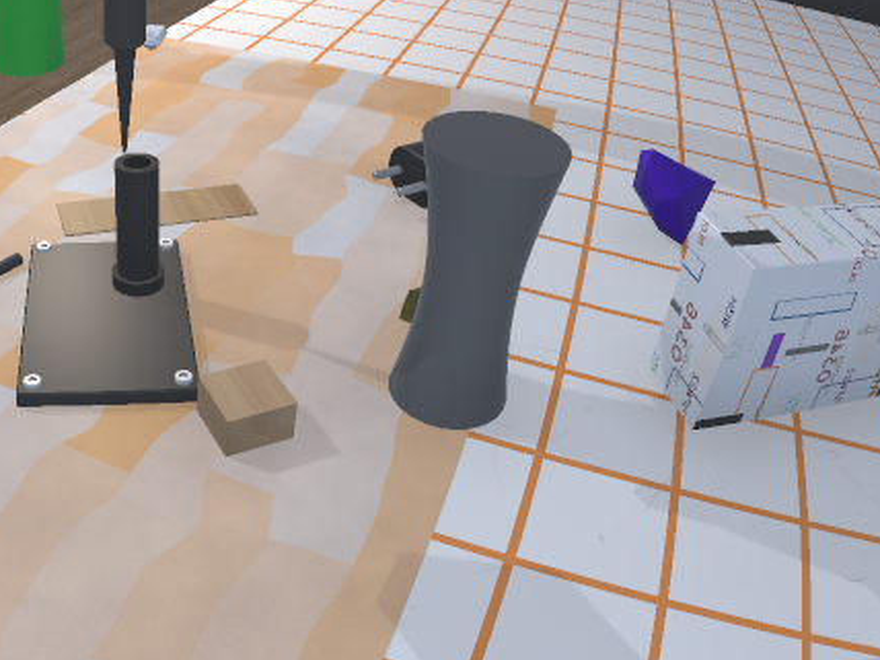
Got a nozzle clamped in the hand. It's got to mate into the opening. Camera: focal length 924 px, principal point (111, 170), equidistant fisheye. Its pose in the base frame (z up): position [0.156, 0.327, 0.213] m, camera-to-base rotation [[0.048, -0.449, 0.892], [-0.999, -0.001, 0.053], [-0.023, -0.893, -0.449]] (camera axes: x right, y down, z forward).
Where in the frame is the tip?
(124, 152)
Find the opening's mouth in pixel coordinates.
(137, 162)
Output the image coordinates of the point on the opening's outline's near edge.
(137, 168)
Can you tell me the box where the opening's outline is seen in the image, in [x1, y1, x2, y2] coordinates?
[122, 156, 151, 168]
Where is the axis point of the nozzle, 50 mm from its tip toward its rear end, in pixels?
(124, 33)
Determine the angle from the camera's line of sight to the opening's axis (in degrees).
63.8°
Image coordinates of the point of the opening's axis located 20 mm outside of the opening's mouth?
(136, 113)
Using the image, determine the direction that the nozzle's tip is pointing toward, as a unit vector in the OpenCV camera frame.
[0.01, 0.79, 0.61]
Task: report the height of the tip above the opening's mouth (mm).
5 mm
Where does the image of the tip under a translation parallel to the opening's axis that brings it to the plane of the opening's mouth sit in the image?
(124, 164)
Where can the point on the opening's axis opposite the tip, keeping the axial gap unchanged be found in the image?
(136, 149)
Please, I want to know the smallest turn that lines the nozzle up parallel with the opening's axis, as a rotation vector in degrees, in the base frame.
[-2, 11, 0]
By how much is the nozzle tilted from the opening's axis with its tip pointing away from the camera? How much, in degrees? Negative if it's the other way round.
10.9
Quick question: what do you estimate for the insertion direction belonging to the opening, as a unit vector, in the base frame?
[0.00, 0.00, -1.00]
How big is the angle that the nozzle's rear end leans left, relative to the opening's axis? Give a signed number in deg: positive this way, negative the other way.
-1.1
